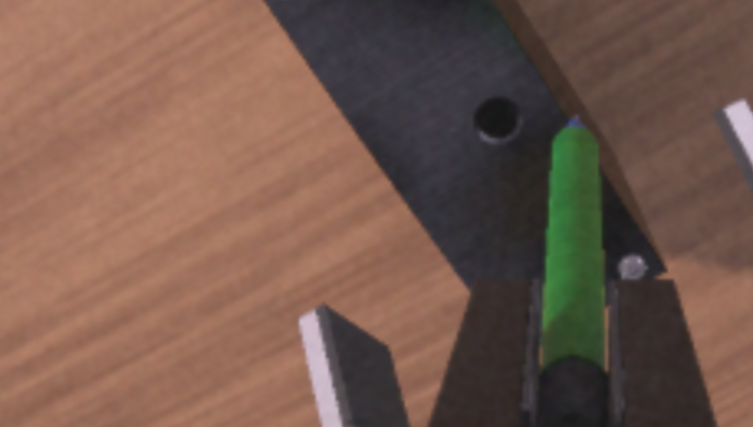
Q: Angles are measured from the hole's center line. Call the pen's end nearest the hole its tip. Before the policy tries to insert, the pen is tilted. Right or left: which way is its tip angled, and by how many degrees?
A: Right, 7 degrees

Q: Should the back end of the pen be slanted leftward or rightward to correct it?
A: It should be slanted rightward.

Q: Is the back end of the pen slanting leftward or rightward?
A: It slants leftward.

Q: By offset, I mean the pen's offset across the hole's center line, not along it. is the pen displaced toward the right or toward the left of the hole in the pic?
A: toward the right
